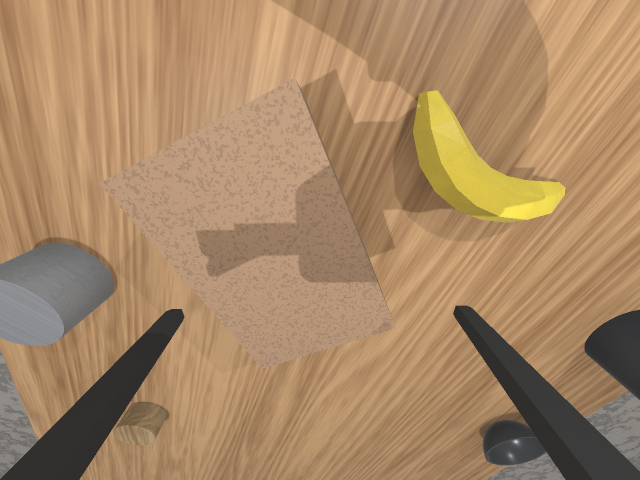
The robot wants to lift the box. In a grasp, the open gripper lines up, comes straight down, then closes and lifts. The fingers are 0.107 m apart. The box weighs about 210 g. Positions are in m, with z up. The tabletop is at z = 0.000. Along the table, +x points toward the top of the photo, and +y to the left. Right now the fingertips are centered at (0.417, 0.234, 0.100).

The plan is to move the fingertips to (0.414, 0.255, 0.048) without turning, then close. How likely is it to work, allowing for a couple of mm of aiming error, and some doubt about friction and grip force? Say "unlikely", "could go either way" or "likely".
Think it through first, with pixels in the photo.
Open fingertips: (195, 253) and (372, 251)
Their height above the table: 0.048 m
Way in: clear.
The fingers overlap it by 0.029 m from their tips.
Width at the pads: 0.095 m
Once gripped, the pads press on it about 25° from head-on.
Weight: about 210 g
Center of mass: (283, 233), 0.008 m horizontally from the middle of where it's gripped
The pads can hold that.
Answer: likely

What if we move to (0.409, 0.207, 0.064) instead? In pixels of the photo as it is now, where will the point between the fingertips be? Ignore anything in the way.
(368, 273)

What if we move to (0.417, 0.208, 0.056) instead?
(364, 253)

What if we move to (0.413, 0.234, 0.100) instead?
(319, 319)

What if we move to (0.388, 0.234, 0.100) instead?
(319, 358)

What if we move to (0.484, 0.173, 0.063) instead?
(467, 121)

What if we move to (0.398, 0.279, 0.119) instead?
(193, 390)

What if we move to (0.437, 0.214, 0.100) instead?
(375, 268)

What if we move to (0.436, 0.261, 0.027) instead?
(276, 206)
